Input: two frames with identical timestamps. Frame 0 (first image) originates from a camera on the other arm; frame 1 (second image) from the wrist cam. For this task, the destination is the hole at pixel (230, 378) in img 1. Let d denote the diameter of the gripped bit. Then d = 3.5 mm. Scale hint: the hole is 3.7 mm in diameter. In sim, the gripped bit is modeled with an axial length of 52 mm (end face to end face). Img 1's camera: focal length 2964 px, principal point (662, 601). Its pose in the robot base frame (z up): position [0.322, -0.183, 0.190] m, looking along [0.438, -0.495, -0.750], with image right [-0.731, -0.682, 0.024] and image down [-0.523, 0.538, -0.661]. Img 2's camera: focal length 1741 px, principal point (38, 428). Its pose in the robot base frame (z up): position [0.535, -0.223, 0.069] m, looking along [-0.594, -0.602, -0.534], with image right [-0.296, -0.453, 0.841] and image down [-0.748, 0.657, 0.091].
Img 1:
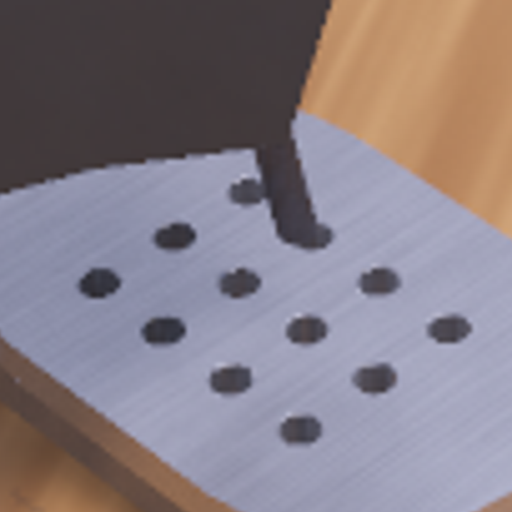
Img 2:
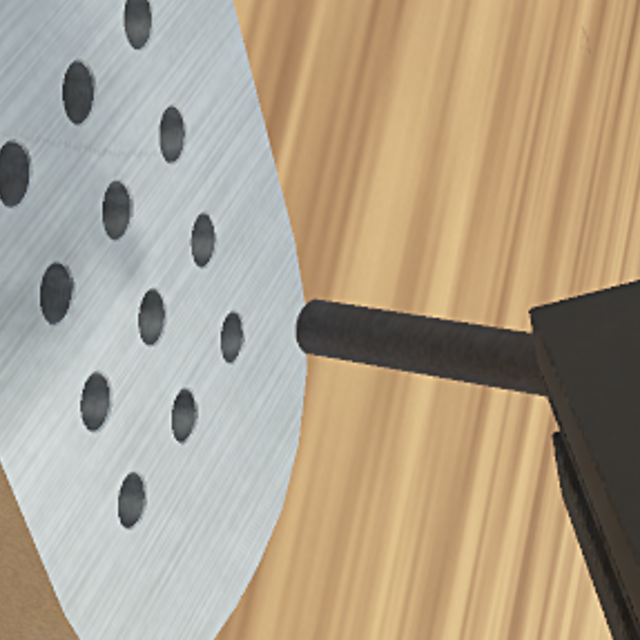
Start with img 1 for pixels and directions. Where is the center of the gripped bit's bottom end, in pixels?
(298, 232)
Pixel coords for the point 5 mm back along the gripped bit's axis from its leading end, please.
(286, 191)
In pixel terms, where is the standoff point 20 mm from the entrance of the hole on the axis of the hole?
(209, 200)
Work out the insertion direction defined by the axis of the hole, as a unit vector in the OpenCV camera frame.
[-0.02, 0.66, 0.75]
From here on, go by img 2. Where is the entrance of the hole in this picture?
(96, 401)
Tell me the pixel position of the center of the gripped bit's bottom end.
(307, 325)
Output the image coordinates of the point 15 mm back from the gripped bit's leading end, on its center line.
(528, 363)
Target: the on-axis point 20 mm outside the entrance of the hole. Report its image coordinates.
(395, 430)
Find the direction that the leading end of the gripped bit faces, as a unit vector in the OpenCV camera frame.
[-0.76, -0.18, 0.63]
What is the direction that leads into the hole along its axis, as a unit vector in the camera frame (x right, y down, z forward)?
[-0.84, -0.09, 0.53]
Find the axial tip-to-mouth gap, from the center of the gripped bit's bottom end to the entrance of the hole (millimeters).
11.1 mm
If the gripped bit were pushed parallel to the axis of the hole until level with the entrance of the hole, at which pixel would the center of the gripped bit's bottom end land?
(153, 315)
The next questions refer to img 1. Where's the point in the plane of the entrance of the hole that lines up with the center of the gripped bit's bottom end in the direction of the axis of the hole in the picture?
(307, 328)
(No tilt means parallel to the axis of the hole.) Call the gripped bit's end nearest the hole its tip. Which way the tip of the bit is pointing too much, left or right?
It points too much to the right.
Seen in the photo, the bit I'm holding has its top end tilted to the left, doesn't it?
Yes
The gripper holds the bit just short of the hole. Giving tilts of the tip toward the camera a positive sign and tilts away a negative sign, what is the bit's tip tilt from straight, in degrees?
-5°
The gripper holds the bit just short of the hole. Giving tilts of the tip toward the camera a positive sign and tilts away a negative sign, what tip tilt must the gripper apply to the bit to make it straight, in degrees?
+5°
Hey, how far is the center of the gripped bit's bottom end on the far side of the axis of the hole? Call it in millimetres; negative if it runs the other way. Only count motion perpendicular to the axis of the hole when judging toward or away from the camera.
+5.4
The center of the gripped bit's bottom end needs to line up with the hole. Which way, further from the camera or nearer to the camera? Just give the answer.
Nearer
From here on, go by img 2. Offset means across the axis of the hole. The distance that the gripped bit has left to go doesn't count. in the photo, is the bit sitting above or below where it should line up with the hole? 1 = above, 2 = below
1
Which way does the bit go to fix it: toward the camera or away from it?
Toward the camera, 6.5 mm.
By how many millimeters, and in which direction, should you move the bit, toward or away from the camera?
6.5 mm toward the camera
